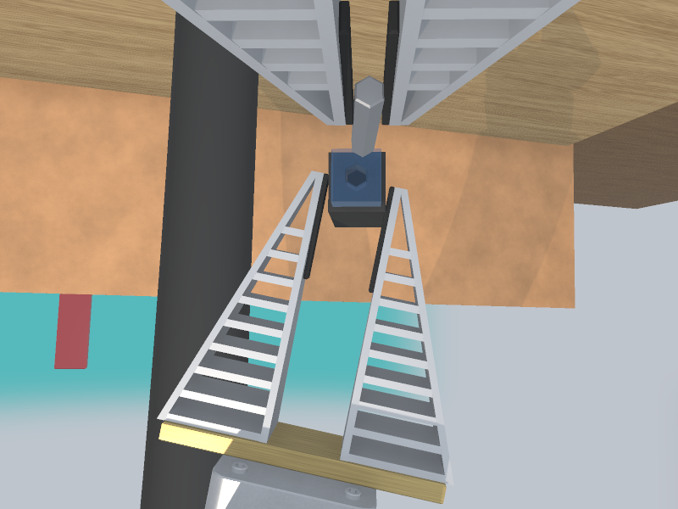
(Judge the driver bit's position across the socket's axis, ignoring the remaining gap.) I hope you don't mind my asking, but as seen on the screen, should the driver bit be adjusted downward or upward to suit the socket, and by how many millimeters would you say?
Downward, 1.4 mm

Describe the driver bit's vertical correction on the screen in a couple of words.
Move it down

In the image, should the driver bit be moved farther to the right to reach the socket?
No

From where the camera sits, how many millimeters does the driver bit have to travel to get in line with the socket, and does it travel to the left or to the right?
2.2 mm, to the left

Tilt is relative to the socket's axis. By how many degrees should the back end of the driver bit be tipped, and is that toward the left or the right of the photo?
3°, toward the left.

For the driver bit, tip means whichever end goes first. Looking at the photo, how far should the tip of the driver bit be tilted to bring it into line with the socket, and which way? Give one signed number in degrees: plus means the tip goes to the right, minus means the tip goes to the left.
3°
